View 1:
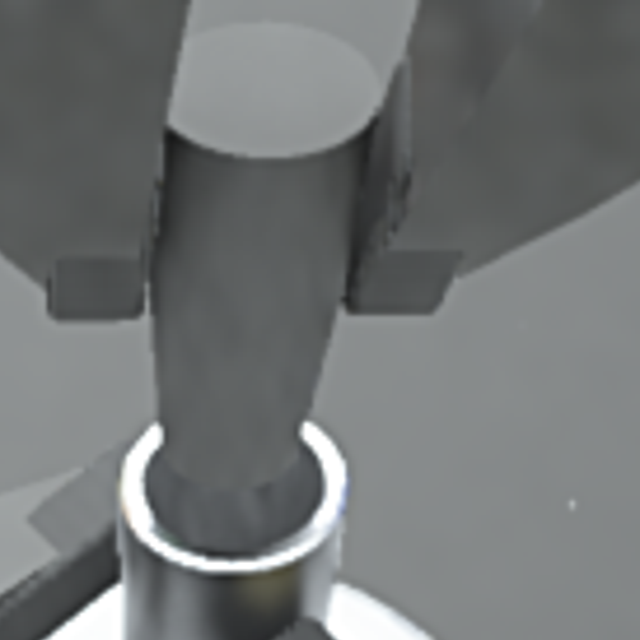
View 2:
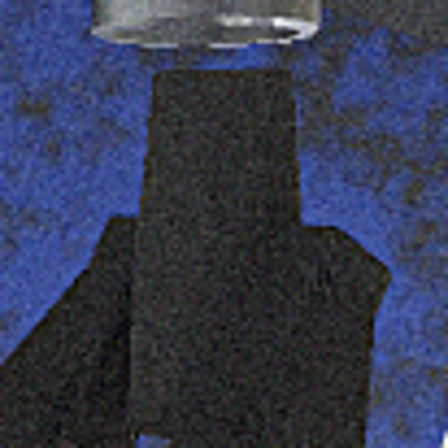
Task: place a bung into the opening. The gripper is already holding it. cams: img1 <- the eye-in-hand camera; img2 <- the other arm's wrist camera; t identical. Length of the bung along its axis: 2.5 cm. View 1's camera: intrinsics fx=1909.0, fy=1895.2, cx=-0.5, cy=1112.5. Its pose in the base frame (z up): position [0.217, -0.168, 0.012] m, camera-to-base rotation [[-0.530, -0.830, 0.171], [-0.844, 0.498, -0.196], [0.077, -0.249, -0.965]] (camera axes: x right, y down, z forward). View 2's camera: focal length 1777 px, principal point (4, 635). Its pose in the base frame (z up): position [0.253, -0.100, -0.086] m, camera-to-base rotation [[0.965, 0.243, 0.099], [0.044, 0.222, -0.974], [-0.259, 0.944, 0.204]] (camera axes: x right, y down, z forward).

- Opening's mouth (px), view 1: (233, 481)
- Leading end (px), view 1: (229, 439)
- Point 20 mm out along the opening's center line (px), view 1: (248, 233)
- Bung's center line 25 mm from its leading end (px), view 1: (264, 93)
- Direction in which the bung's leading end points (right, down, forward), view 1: [0.02, 0.49, 0.87]
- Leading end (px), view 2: (222, 70)
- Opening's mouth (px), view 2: (204, 35)
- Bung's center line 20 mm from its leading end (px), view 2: (217, 355)
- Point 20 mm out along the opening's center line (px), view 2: (197, 325)
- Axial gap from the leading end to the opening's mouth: 2.3 mm
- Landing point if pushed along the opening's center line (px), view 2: (223, 36)
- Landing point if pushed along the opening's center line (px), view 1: (228, 465)
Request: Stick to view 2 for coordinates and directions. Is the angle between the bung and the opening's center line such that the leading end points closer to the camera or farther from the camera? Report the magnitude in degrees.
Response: Closer, 3°
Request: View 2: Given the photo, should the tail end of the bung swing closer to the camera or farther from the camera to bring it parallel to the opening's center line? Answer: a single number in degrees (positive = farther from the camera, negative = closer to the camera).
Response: -3
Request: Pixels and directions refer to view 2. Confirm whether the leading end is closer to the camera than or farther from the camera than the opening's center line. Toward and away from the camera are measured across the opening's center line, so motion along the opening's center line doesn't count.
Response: Farther
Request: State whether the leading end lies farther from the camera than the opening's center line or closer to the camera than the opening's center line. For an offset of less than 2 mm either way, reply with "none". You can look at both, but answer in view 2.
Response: none
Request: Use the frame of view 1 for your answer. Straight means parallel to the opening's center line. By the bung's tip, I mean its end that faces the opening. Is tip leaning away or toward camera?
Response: toward
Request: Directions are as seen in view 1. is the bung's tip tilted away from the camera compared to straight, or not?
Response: no
